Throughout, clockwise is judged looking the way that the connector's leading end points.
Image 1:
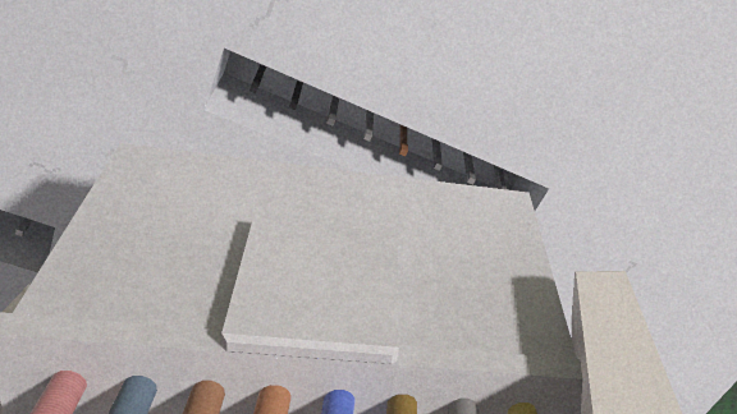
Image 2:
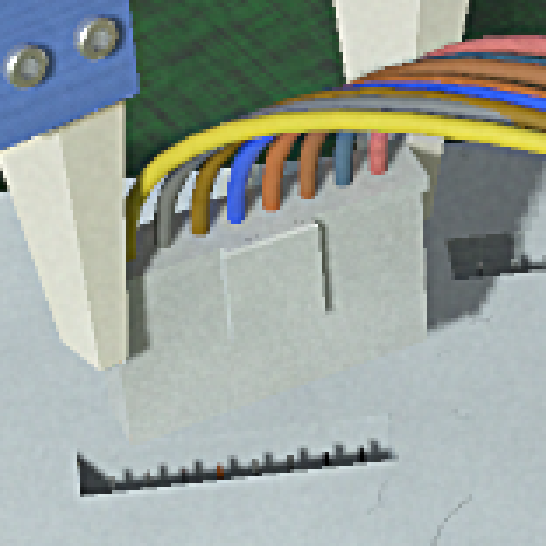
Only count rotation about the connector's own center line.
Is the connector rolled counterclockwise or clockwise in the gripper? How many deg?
clockwise, 13°
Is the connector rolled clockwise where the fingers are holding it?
yes
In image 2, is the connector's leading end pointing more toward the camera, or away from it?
away
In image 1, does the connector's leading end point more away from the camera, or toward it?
away
